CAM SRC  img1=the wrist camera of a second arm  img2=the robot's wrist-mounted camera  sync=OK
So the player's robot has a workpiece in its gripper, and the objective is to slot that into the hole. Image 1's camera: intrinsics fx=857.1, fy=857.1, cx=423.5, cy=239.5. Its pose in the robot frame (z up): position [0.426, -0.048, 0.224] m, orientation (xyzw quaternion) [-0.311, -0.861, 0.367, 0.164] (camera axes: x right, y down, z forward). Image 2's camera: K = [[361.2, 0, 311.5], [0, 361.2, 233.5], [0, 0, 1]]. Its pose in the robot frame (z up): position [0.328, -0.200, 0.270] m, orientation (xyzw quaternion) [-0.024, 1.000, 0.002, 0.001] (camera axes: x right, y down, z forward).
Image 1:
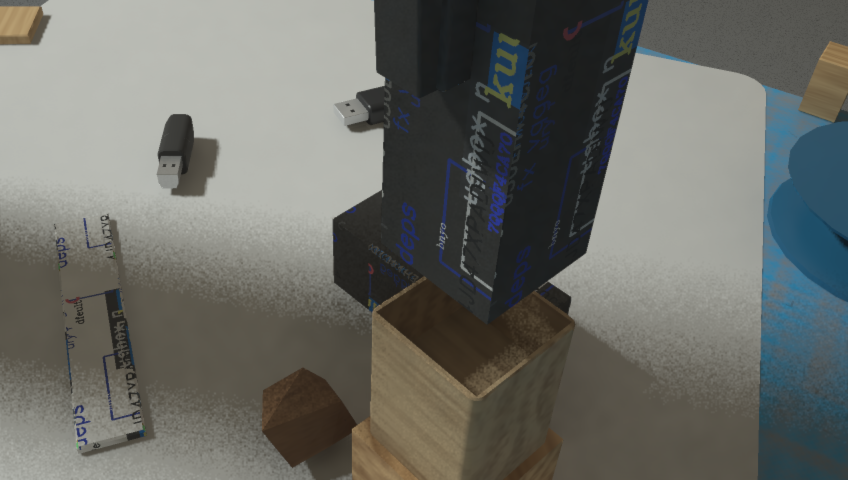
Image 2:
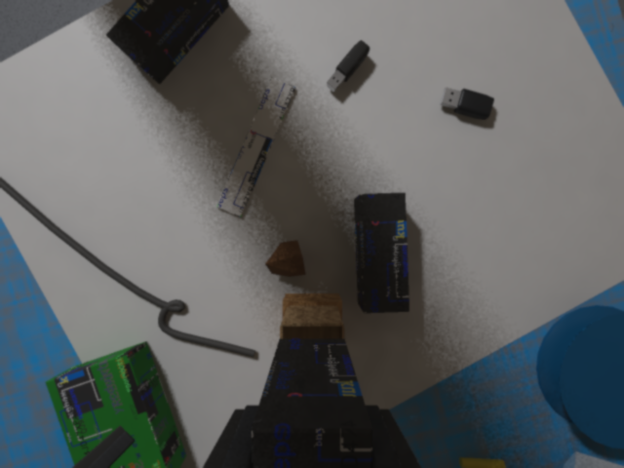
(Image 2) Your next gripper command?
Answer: It's lined up and straight, so push it straight in.
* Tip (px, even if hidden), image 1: [483, 250]
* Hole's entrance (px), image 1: [474, 316]
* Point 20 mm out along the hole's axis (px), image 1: [482, 253]
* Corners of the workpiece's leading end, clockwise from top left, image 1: [385, 245], [480, 188], [581, 255], [486, 323]
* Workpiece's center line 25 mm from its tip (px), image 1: [496, 155]
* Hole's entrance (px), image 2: [312, 355]
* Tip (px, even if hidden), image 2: [311, 370]
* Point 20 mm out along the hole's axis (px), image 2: [312, 370]
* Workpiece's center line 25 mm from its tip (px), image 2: [311, 394]
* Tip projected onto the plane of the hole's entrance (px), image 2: [312, 355]
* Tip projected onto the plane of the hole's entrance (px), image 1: [474, 316]
